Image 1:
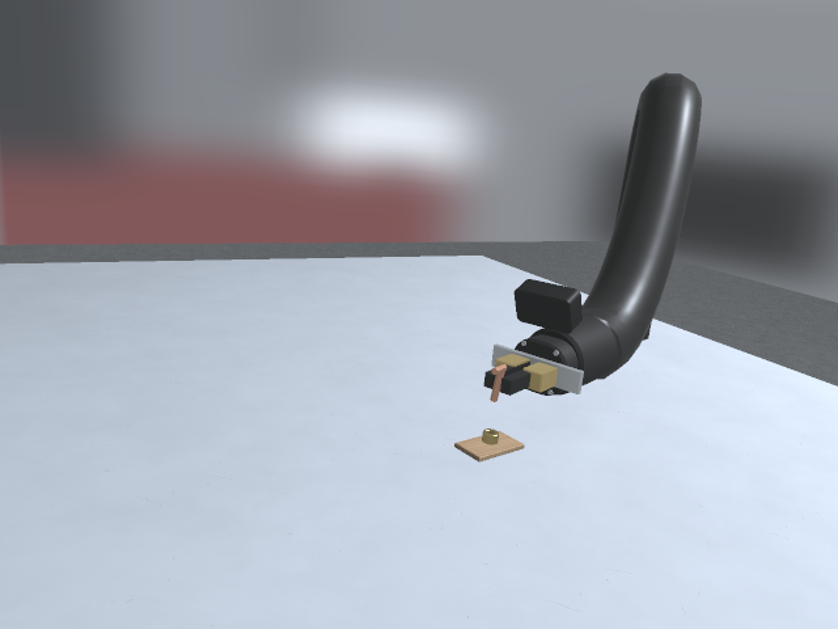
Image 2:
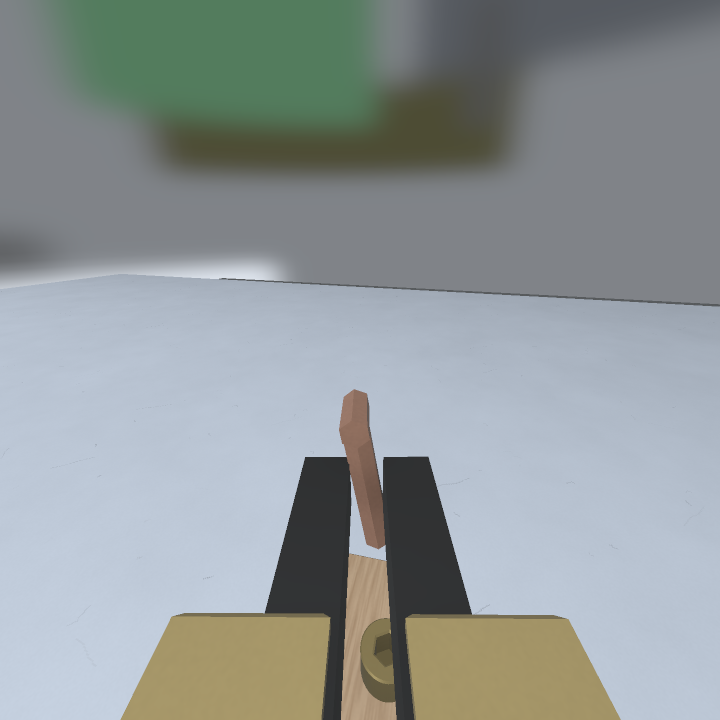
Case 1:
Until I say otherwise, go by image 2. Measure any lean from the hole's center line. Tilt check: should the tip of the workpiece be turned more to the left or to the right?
left
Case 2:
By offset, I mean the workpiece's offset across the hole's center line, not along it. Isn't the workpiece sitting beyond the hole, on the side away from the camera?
Yes
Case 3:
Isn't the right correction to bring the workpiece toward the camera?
Yes
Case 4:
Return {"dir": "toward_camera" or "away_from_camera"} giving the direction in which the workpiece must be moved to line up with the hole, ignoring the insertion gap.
{"dir": "toward_camera"}
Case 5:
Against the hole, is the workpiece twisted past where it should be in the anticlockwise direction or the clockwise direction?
anticlockwise
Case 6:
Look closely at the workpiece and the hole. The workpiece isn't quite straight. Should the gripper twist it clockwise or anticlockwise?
clockwise
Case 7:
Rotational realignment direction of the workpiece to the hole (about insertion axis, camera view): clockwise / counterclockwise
clockwise
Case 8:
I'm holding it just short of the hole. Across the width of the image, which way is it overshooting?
To the left.
